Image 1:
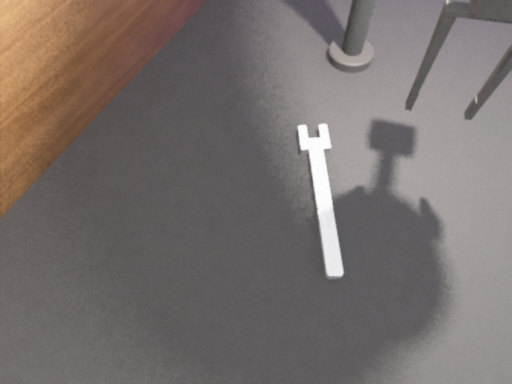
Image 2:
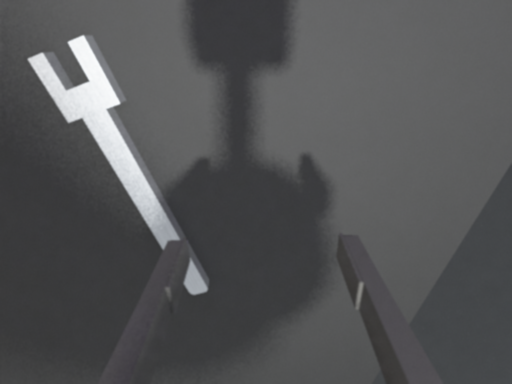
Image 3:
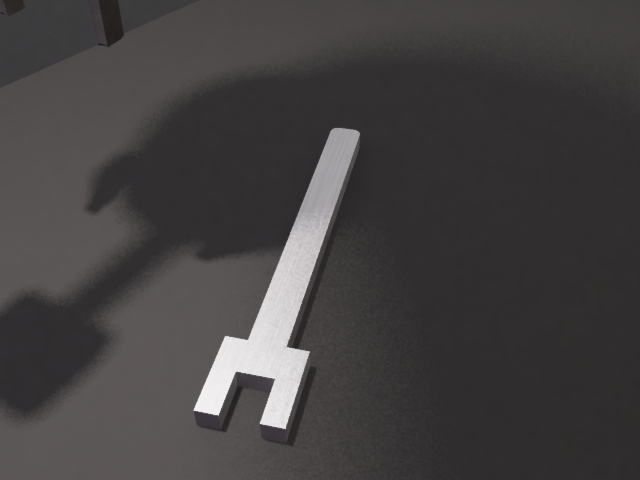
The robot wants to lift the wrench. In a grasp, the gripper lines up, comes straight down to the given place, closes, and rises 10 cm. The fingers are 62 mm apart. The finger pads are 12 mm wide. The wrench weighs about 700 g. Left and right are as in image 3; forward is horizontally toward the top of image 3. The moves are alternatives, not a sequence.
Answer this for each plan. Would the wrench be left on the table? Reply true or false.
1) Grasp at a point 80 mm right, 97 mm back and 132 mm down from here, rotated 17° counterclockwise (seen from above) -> true
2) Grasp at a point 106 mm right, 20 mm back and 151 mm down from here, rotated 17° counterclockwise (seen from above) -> false
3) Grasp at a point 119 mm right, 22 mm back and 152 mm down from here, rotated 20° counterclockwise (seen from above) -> false
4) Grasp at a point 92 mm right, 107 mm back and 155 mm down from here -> true
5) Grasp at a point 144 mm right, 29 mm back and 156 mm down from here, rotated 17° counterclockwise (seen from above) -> true
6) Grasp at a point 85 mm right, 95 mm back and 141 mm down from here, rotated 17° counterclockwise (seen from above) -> true
